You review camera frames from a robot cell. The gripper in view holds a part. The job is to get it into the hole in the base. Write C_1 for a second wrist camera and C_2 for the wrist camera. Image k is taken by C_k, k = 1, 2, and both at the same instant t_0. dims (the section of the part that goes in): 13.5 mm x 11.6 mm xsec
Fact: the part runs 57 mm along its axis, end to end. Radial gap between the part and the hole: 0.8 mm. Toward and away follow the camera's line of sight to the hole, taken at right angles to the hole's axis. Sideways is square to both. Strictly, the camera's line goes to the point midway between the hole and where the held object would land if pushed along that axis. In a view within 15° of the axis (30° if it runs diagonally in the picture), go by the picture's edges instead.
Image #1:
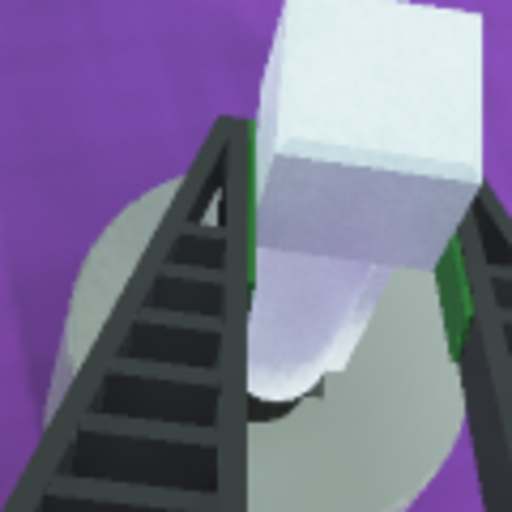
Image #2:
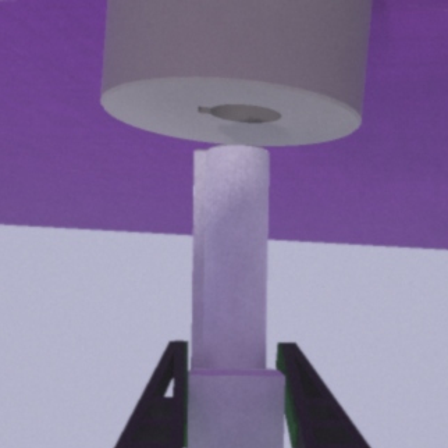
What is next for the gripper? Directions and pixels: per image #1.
Tilt the part's rear end 5.0° away from the camera, pivoting on its tip. Shift the part 1.3 mm left and 0.8 mm away from the camera. Then guide it straight in.
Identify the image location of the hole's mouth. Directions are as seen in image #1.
(253, 369)
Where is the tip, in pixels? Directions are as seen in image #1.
(274, 352)
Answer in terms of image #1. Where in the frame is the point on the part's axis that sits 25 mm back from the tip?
(314, 251)
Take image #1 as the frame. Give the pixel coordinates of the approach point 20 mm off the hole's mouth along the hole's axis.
(293, 285)
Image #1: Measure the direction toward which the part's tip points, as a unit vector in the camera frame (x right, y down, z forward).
[-0.17, 0.52, 0.84]
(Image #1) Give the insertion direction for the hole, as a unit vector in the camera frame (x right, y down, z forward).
[-0.24, 0.57, 0.79]
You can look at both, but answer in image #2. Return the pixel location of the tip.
(237, 151)
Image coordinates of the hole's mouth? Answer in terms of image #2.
(245, 114)
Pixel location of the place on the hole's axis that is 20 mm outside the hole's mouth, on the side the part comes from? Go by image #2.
(236, 224)
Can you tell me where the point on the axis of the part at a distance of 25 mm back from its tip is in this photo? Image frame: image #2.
(234, 290)
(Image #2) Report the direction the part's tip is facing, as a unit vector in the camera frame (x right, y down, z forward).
[0.02, -1.00, 0.02]
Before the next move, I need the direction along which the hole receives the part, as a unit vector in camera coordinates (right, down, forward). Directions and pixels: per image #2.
[0.08, -1.00, -0.05]
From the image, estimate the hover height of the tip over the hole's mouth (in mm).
7.1
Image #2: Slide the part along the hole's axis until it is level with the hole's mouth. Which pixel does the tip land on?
(240, 112)
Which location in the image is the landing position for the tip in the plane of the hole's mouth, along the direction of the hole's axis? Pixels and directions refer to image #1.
(260, 379)
